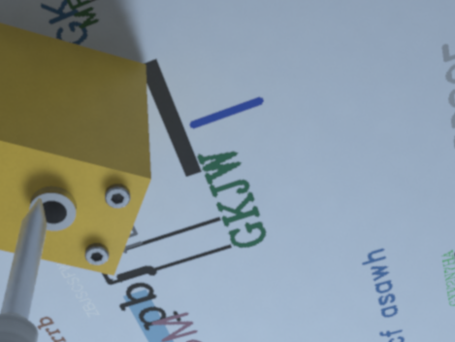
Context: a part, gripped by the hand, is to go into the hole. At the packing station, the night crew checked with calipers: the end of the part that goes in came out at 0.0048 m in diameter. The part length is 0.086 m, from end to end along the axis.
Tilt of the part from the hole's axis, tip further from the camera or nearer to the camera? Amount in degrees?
nearer, 6°
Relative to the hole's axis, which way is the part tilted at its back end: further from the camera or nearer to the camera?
further
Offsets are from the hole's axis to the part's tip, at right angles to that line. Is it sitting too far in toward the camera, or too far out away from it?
Too far in toward the camera
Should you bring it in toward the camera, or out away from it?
Out away from it
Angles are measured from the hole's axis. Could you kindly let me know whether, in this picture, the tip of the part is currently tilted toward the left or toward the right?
The tip is tilted toward the right.
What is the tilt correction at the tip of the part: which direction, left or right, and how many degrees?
Left, 3°
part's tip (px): (39, 199)
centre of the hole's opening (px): (52, 212)
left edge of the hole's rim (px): (38, 210)
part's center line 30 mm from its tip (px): (13, 319)
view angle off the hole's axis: 37°
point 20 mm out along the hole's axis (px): (45, 276)
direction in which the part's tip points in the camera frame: [0.07, -0.75, 0.66]
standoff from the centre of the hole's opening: 6 mm
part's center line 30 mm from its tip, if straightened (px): (25, 307)
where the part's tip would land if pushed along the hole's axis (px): (42, 180)
